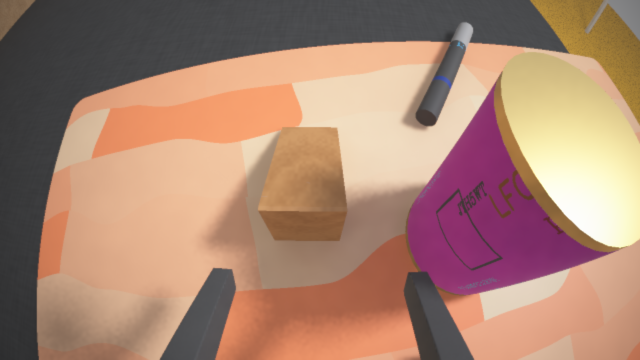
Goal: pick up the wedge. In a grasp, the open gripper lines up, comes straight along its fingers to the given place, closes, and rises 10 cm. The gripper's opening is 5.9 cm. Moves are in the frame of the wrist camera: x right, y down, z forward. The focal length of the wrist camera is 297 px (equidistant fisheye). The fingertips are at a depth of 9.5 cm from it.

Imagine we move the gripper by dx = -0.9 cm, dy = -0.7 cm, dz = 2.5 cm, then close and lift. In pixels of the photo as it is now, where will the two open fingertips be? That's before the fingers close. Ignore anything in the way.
[230, 242] and [369, 246]

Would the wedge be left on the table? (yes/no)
yes
